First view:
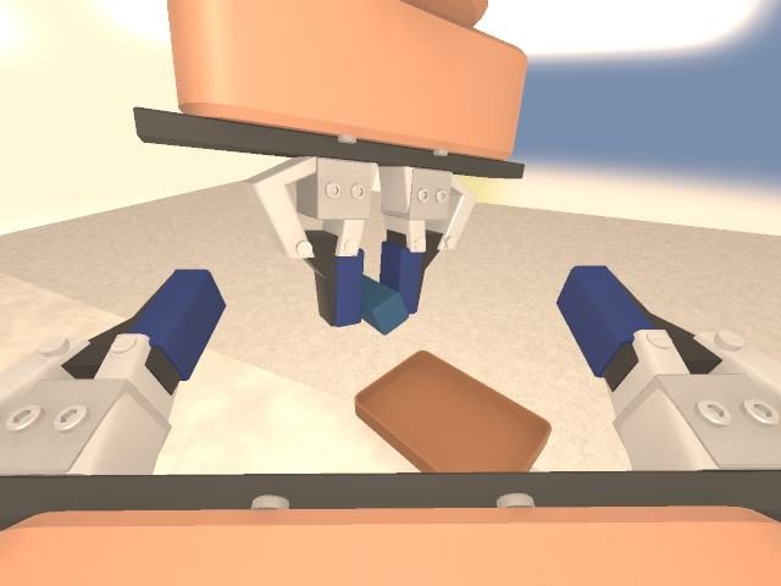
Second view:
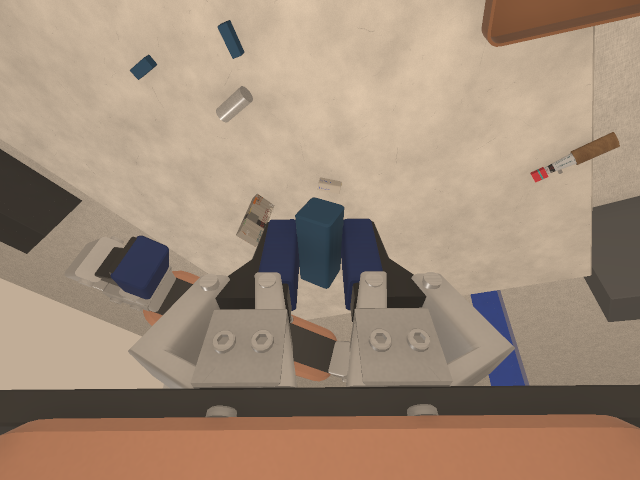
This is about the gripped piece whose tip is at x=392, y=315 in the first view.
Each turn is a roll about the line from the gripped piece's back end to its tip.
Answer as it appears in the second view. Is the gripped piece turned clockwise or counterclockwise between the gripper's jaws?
clockwise
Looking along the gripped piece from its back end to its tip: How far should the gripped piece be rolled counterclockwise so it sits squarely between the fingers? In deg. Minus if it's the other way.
28
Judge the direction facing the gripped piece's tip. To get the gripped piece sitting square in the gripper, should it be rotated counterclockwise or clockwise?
clockwise
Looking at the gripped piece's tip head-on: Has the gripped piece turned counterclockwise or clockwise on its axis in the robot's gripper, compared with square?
counterclockwise
